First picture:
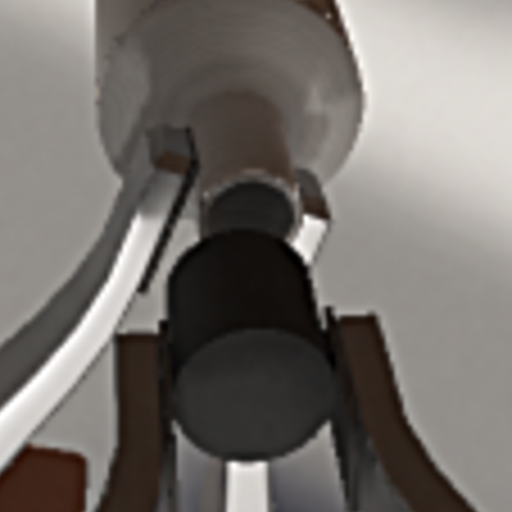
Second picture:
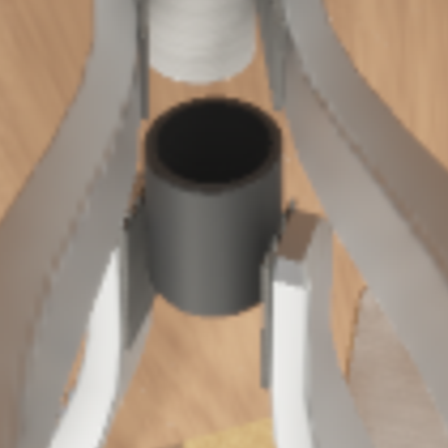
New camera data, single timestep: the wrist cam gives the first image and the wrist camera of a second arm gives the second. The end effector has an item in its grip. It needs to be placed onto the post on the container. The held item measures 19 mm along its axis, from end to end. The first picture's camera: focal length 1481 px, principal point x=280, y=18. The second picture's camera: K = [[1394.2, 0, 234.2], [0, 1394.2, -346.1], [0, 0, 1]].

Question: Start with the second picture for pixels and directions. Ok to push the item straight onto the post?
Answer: Not yet. Move the item 2 mm to the left and 3 mm further from the camera. Then guide it straight on.
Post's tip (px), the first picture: x=250, y=219
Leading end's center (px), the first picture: x=238, y=291
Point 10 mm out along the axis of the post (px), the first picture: x=258, y=268
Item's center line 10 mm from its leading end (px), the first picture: x=246, y=344
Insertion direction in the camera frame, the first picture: [-0.12, -0.44, 0.89]
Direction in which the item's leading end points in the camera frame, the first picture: [-0.11, -0.41, 0.91]
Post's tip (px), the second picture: x=199, y=49
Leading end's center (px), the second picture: x=213, y=141
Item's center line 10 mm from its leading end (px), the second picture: x=214, y=207
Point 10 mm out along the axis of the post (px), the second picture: x=199, y=118
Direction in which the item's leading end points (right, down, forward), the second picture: [-0.01, -0.93, -0.37]
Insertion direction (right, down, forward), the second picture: [0.01, -0.94, -0.34]
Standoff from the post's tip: 11 mm
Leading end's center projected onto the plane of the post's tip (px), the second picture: x=213, y=63
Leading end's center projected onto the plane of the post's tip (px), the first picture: x=230, y=235
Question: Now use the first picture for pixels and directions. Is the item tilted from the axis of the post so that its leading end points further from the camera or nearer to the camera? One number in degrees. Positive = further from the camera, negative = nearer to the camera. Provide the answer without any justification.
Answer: +2
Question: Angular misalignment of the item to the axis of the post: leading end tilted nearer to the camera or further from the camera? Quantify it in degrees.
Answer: Further, 2°
